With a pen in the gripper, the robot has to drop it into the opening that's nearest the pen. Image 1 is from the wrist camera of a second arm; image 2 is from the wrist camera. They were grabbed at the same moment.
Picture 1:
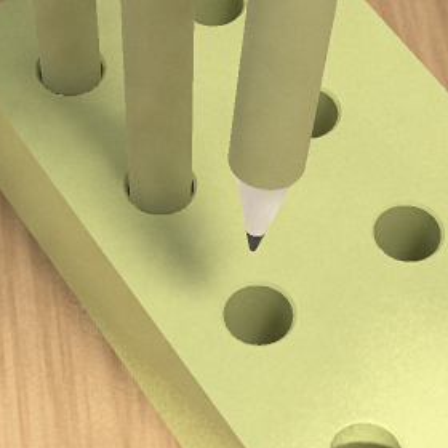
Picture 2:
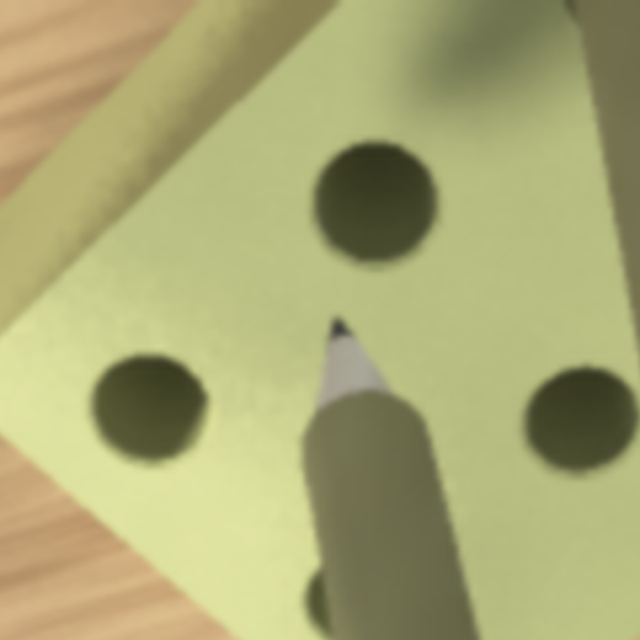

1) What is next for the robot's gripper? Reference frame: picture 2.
Tilt the pen's rear end 6 degrees left and 2 degrees towards the camera, pivoting on its leading end. Move the pen 3.2 mm right and 1.3 mm away from the camera. Then slide it straight in.
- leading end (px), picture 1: [252, 248]
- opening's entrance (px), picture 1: [258, 313]
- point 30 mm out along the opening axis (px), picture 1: [271, 179]
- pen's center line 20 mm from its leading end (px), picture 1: [271, 133]
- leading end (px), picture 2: [337, 323]
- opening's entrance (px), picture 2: [376, 205]
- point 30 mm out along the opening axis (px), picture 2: [387, 413]
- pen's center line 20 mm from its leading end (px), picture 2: [373, 486]
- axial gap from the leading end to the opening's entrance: 20.0 mm
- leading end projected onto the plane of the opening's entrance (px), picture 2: [333, 190]
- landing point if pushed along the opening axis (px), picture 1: [245, 332]
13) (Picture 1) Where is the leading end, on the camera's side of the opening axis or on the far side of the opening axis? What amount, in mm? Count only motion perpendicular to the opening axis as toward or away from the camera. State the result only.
3.1 mm to the camera's side
